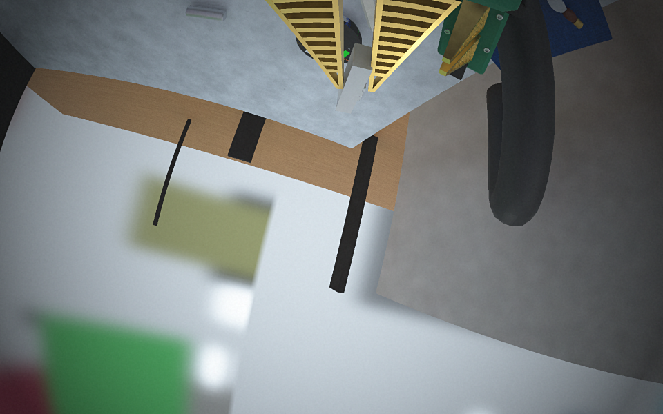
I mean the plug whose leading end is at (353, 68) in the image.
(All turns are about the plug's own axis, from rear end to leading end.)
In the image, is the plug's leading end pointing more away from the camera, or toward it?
away
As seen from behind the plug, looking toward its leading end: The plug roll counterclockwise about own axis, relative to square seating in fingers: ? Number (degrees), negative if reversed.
-13
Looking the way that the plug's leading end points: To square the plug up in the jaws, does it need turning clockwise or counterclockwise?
counterclockwise
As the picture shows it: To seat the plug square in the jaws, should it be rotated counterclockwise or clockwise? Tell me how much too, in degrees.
13° counterclockwise
